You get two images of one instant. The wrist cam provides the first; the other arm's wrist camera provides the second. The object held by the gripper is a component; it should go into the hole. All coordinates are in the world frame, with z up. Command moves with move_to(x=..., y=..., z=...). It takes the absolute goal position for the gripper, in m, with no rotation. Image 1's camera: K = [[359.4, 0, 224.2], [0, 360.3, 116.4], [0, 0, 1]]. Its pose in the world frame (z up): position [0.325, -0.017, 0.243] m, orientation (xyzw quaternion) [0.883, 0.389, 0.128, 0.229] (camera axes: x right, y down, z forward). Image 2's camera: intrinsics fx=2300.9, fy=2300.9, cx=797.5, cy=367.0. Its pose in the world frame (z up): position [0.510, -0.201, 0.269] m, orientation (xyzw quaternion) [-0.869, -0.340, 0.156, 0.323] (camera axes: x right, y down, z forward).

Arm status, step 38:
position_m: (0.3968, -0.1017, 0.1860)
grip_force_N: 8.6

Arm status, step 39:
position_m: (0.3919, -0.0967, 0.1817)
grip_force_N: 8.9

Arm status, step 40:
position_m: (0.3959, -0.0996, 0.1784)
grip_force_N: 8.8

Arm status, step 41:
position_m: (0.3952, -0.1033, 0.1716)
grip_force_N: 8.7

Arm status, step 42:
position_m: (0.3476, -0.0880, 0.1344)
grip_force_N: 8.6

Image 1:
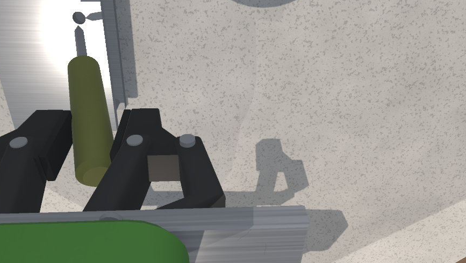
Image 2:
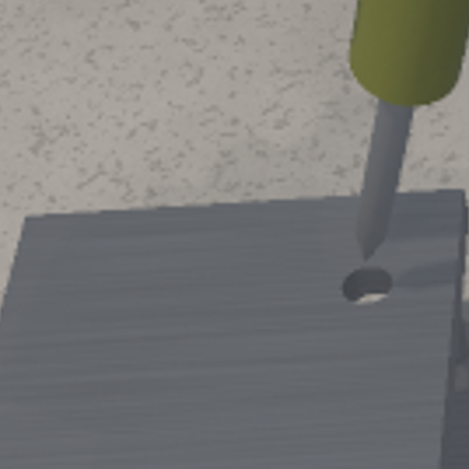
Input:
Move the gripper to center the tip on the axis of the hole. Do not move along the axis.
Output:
move_to(x=0.3452, y=-0.0875, z=0.1344)
